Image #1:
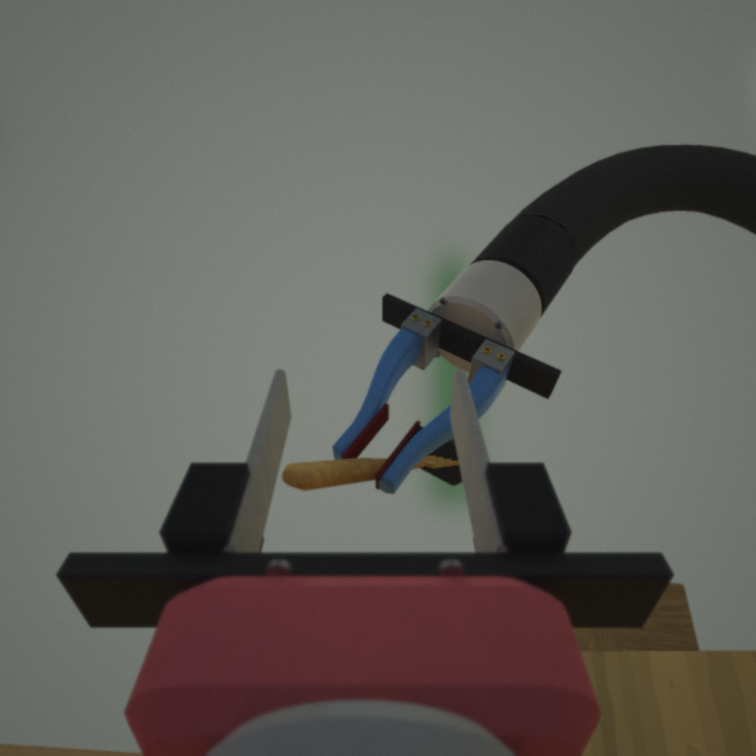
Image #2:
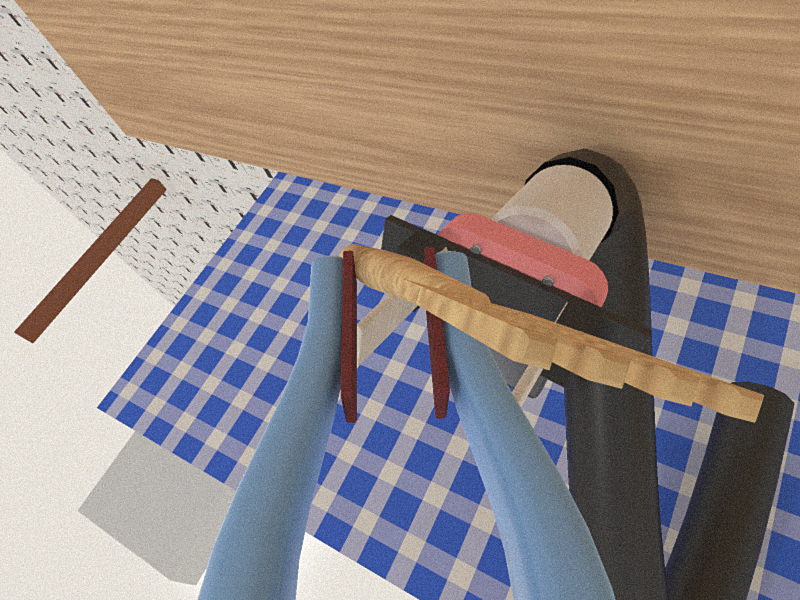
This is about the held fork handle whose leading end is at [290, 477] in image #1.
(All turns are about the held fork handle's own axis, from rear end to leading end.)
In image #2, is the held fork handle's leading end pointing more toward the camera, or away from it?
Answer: away

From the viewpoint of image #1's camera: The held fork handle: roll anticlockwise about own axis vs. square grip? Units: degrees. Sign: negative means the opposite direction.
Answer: 18.5
